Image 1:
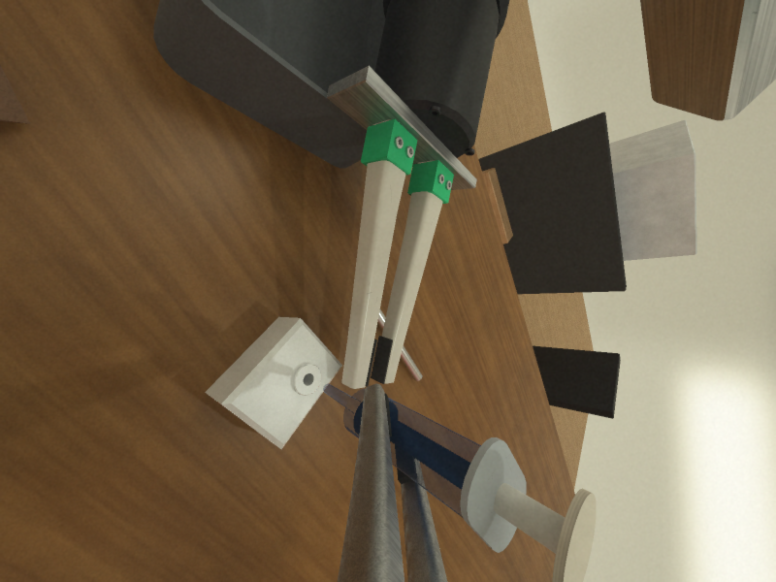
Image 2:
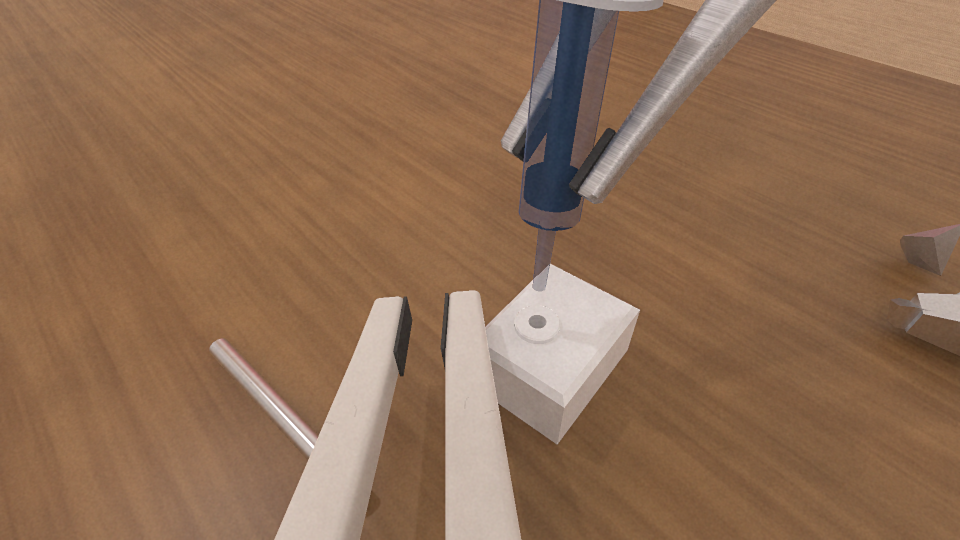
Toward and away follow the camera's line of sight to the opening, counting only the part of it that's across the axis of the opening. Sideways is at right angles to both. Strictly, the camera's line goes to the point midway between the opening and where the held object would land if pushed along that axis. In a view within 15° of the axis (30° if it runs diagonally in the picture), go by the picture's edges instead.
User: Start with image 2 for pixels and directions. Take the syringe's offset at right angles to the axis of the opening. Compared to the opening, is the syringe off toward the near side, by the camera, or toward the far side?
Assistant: Toward the far side, 1.0 mm.
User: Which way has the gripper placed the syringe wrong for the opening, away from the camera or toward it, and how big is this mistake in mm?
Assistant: Away from the camera, 1.0 mm.
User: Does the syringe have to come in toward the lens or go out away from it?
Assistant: in
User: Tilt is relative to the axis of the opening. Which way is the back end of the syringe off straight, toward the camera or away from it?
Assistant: Away from the camera, by 7°.
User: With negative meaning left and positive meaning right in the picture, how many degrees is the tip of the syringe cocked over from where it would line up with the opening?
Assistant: -2°
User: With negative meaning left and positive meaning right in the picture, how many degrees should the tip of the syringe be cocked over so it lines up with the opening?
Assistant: 2°
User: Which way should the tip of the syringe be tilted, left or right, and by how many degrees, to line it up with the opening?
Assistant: Right, 2 degrees
